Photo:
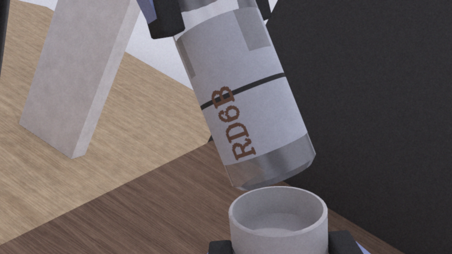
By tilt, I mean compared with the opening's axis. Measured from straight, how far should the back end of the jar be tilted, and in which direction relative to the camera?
12.9°, toward the camera
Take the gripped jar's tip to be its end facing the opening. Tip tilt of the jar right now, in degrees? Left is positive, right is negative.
-17.9°
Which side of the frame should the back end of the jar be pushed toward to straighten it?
Right
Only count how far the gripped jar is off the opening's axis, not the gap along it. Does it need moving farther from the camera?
Yes.
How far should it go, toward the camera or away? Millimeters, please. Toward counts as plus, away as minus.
-2.0 mm
